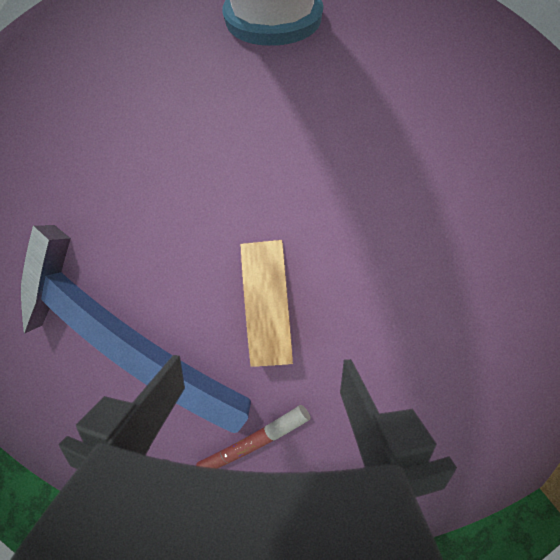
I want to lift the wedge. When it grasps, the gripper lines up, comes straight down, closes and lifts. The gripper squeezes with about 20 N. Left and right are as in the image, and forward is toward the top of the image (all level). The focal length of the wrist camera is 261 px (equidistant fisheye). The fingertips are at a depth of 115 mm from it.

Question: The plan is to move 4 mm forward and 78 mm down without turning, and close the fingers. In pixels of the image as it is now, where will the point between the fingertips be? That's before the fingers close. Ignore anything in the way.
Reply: (268, 317)

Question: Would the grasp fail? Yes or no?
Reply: No
